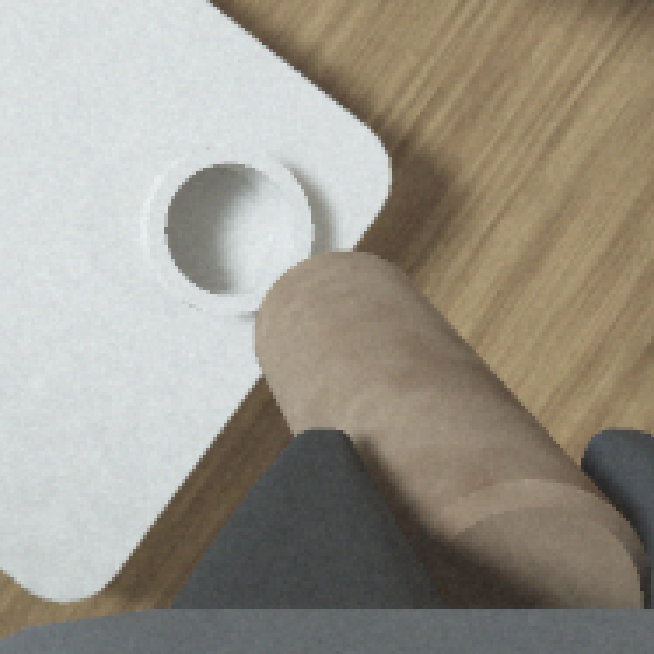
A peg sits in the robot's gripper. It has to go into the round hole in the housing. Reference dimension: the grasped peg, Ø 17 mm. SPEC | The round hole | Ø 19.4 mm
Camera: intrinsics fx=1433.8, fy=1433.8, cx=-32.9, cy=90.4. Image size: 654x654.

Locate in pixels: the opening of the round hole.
(230, 229)
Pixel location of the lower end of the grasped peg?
(337, 329)
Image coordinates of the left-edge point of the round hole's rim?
(165, 229)
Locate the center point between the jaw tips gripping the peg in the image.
(460, 525)
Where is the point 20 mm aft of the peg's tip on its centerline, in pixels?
(397, 417)
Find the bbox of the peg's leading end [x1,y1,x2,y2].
[263, 258, 411, 398]
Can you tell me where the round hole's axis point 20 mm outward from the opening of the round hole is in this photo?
(271, 231)
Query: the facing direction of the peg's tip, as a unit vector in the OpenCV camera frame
[0.00, -0.21, 0.98]
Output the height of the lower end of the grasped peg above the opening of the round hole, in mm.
67.6 mm
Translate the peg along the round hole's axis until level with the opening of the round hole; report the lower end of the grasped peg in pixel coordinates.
(178, 291)
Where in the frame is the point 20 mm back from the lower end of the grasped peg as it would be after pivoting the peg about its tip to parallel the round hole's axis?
(419, 348)
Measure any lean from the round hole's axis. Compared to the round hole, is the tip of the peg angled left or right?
Right.
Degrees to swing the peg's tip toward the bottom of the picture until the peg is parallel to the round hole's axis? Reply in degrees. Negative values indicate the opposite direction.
17
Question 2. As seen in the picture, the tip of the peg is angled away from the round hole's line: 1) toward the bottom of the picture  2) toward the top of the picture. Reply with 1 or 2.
2
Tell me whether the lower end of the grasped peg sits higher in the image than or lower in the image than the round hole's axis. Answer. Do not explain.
lower
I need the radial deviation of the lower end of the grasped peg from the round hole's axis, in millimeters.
11.8 mm
